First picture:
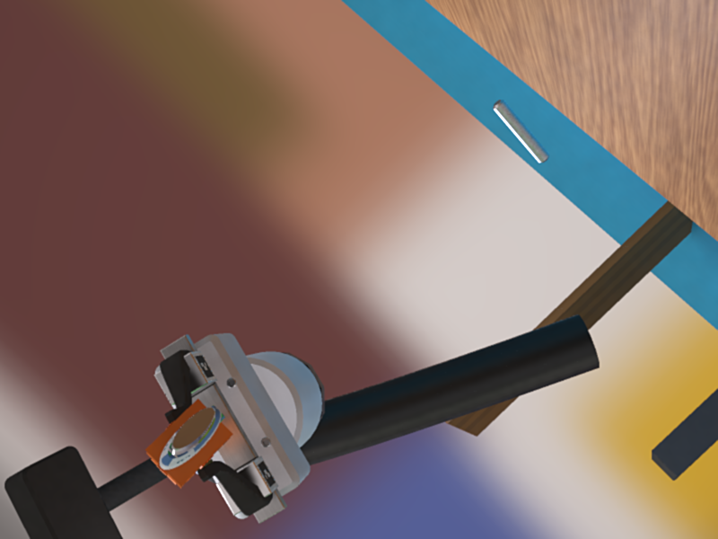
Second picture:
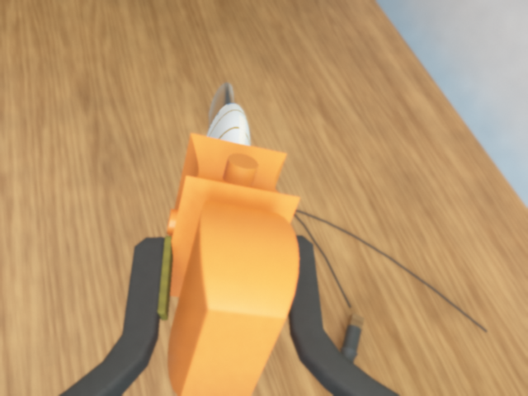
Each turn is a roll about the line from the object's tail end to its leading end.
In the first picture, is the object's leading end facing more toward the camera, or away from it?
toward
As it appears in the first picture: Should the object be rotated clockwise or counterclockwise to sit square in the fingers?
clockwise
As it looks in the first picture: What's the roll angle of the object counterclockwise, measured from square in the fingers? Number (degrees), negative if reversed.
14.3
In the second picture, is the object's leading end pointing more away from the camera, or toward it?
away
